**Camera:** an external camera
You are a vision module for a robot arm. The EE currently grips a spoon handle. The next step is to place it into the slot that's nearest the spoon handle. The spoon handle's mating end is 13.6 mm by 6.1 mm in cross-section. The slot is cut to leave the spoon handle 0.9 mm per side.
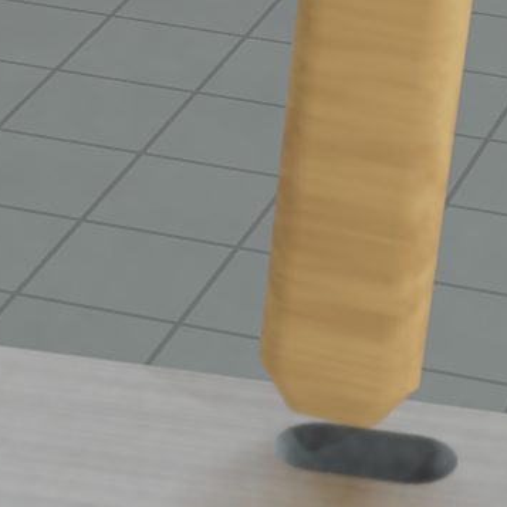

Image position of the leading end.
[333, 411]
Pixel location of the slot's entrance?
[365, 452]
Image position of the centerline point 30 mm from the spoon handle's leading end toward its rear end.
[375, 75]
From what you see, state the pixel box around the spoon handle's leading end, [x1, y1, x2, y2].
[286, 394, 381, 427]
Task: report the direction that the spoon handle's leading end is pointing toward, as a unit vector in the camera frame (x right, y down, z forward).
[-0.10, 0.89, 0.45]
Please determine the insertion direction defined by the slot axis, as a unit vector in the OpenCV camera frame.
[-0.02, 0.87, 0.49]
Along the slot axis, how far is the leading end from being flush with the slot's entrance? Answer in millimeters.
1.9 mm
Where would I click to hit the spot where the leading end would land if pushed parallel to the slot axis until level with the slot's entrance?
[332, 430]
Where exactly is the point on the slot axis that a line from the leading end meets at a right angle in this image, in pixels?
[366, 433]
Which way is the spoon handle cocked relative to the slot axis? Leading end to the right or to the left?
Left
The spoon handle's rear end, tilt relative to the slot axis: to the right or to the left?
Right
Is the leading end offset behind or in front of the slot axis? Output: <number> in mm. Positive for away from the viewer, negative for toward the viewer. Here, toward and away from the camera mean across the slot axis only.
3.3
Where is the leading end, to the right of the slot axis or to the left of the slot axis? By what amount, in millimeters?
Left, 2.7 mm
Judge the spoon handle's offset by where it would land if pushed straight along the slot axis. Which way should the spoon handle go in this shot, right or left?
It should go right.
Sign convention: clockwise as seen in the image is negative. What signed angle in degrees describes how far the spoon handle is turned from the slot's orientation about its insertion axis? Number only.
-3
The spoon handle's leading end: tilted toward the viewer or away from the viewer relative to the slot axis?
Toward
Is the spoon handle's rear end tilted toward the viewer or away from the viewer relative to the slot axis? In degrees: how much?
Away, 3°
